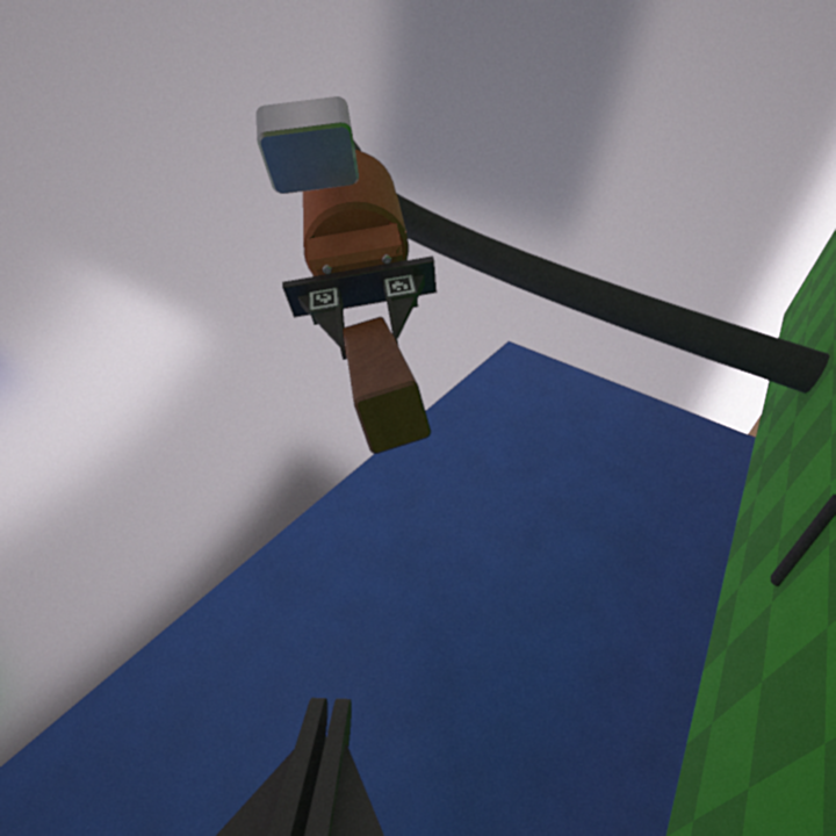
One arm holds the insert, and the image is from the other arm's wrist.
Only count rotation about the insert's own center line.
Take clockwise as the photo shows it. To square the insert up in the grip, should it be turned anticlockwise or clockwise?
Clockwise
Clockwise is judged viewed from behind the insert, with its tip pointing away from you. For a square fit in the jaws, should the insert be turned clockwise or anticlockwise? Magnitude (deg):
Anticlockwise, 6°
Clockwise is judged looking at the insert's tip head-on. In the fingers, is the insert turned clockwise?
No
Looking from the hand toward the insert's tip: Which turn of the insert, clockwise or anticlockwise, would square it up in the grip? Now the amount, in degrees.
Anticlockwise, 6°
